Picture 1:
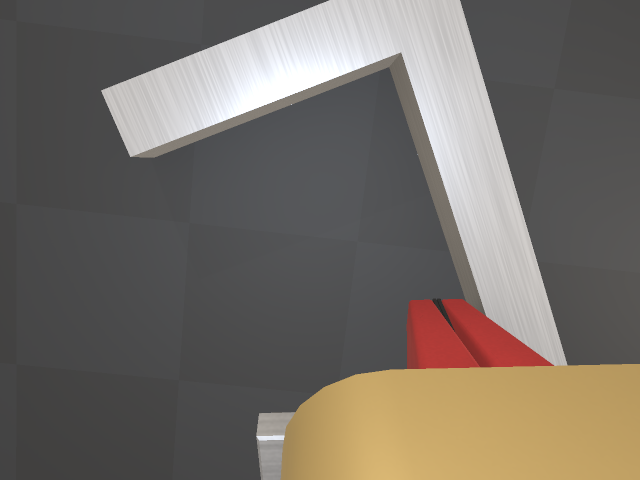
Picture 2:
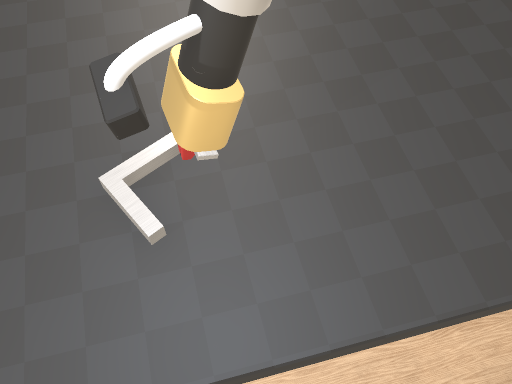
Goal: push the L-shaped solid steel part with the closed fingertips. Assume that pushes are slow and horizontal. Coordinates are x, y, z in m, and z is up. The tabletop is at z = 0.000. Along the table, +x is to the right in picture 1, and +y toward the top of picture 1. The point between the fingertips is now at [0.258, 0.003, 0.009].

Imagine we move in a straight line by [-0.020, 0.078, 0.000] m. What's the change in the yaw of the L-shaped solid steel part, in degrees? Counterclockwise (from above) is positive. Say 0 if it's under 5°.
0

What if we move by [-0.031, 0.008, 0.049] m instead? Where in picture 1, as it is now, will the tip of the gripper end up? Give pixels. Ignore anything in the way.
[333, 363]
